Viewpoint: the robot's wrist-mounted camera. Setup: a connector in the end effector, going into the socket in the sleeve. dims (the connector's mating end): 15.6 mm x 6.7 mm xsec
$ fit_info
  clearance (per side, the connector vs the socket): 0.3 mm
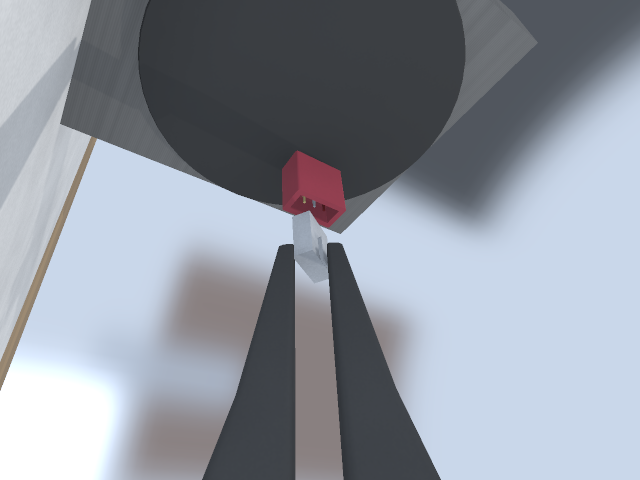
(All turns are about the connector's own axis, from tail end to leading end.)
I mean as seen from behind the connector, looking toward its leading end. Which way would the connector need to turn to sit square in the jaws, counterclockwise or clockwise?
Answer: Clockwise
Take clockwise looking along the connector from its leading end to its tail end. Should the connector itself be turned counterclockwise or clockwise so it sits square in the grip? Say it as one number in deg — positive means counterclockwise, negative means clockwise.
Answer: 24
